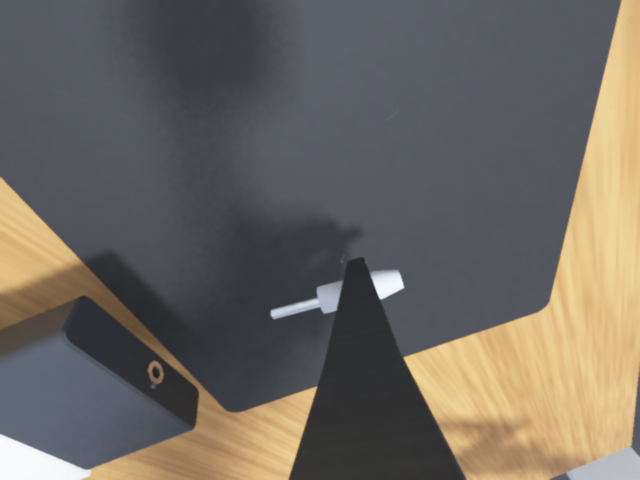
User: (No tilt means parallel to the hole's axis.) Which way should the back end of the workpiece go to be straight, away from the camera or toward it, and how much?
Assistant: Away from the camera, 5 degrees.
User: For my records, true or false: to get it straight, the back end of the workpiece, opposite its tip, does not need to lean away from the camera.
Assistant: False
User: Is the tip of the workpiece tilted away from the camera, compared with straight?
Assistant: Yes
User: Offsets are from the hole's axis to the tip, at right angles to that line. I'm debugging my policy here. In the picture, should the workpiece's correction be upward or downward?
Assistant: Downward
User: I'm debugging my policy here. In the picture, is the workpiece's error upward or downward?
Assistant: Upward
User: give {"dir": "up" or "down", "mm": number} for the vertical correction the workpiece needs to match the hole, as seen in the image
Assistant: {"dir": "down", "mm": 4.1}
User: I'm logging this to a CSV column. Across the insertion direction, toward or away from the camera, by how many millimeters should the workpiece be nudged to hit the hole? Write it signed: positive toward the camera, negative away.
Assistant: 1.2
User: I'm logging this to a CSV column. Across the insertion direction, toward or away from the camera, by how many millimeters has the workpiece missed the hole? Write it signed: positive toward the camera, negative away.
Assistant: -1.2
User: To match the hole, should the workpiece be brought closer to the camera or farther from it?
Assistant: Closer
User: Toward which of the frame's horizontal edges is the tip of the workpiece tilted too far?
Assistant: Toward the top edge
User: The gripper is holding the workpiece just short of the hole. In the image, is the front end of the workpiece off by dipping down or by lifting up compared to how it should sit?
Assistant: up
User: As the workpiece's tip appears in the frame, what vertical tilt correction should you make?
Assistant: Tip tilted down
